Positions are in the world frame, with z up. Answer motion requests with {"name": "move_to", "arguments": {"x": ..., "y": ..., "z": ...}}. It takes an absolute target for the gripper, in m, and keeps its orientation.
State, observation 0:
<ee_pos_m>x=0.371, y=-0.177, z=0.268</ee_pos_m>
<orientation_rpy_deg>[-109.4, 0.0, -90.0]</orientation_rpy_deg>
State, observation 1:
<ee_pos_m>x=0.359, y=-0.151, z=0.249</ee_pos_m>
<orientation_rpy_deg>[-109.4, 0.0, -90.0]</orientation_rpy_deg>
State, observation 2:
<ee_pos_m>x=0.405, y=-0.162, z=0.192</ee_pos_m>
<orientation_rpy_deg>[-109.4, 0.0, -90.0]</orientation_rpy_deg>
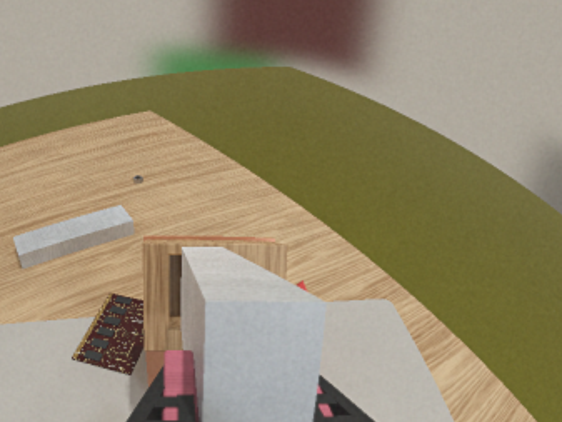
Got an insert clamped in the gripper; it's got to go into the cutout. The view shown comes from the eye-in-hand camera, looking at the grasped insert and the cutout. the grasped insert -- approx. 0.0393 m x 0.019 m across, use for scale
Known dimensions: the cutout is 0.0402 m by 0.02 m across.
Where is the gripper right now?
x=0.405, y=-0.162, z=0.192
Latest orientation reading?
[-109.4, 0.0, -90.0]
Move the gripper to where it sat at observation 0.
{"name": "move_to", "arguments": {"x": 0.371, "y": -0.177, "z": 0.268}}
